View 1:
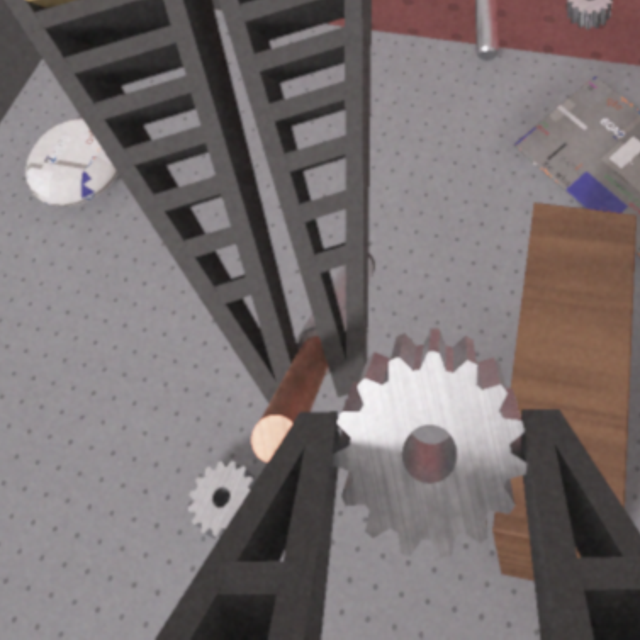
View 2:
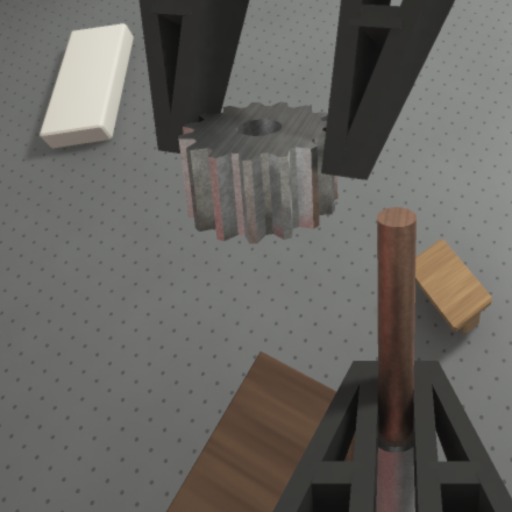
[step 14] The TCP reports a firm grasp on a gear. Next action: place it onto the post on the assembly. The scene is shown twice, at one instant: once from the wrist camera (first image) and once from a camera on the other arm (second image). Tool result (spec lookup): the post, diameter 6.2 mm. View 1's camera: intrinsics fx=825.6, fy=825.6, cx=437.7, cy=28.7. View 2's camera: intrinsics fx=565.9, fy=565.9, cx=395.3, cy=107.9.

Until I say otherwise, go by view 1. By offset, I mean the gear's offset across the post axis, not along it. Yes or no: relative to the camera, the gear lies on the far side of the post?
No

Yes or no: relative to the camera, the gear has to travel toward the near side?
No

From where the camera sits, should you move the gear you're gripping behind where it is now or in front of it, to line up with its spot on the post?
Behind

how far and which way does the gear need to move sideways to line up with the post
20.1 mm left

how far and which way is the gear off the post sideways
20.1 mm right

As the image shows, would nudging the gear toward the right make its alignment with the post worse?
Yes

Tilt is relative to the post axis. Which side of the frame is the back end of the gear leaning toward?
Left

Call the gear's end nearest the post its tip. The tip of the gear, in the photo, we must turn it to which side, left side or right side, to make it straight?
left

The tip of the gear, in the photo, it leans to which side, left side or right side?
right
